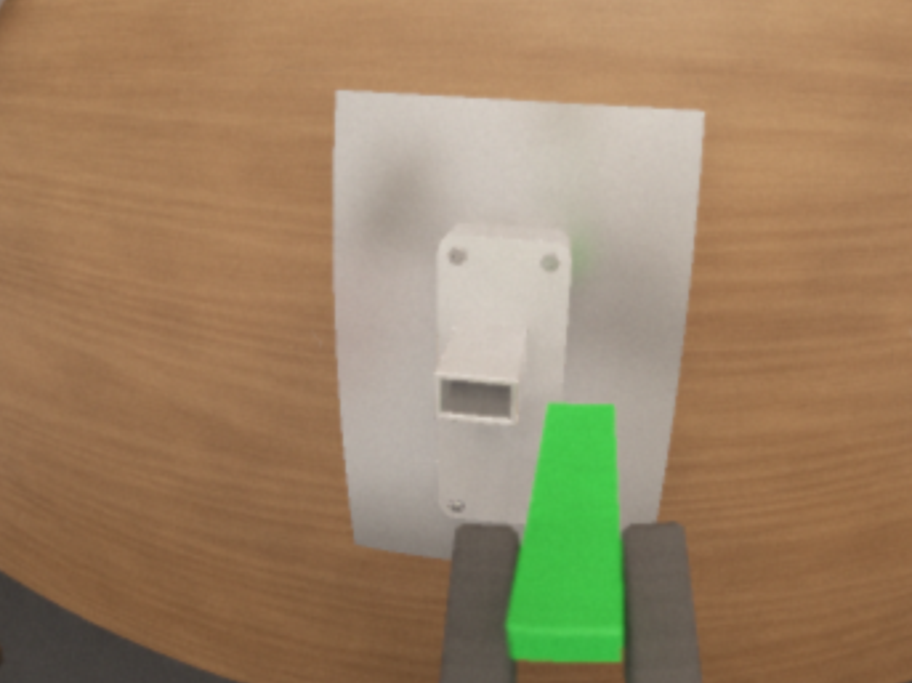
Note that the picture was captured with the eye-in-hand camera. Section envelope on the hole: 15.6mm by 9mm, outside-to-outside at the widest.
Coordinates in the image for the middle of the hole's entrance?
(475, 400)
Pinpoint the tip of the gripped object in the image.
(581, 416)
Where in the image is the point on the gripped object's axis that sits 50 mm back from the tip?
(569, 582)
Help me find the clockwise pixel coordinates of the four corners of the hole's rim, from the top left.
(440, 379), (510, 386), (509, 420), (440, 413)
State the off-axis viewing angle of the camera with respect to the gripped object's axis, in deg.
30°
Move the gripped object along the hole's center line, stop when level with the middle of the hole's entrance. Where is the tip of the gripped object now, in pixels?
(580, 401)
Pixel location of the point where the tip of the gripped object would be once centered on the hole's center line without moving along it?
(470, 415)
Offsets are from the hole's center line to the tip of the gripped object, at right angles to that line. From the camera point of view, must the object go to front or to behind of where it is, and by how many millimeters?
To behind, 2.9 mm
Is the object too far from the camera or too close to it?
Too close to the camera, by 2.9 mm.
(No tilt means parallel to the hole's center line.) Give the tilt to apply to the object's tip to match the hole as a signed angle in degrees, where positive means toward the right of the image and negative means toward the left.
-3°
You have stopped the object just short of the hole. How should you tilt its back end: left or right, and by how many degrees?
Right, 3°
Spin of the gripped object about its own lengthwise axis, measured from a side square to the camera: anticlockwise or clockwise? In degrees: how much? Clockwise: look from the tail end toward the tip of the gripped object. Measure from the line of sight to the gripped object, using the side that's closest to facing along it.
anticlockwise, 3°
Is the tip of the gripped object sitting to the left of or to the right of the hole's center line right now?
right
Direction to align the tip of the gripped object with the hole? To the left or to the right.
left
